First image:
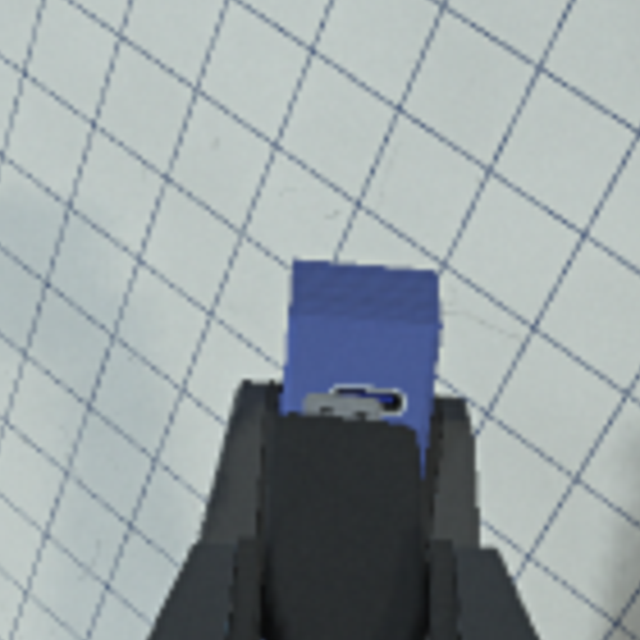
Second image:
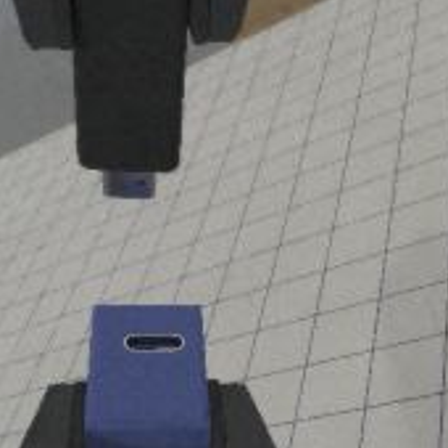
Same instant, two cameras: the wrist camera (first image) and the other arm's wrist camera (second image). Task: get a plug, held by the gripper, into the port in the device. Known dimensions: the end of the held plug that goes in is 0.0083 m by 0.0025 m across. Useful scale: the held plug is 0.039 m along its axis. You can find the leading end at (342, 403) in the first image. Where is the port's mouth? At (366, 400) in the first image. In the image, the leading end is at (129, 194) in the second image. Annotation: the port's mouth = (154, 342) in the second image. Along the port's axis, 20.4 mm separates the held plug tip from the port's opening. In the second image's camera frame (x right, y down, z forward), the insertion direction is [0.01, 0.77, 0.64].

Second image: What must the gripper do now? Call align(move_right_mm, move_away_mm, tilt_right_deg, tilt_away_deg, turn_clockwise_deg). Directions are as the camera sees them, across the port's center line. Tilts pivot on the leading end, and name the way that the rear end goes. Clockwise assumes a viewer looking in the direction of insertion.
align(3.7, -11.5, -1, 6, -3)
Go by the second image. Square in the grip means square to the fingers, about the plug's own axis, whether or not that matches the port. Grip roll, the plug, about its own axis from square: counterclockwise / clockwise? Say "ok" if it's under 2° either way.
Clockwise
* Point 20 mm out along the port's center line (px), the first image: (367, 492)
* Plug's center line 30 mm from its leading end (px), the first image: (344, 599)
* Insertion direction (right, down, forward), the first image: [0.02, -0.53, 0.85]
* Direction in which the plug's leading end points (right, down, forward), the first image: [0.00, -0.62, 0.78]
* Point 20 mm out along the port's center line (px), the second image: (154, 239)
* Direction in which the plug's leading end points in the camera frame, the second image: [-0.01, 0.70, 0.72]
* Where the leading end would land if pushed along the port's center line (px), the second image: (131, 297)
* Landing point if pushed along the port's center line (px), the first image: (343, 314)
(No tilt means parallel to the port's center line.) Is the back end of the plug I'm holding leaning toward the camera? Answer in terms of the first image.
No.
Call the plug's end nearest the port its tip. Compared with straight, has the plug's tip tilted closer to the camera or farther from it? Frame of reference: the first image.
Closer to the camera.
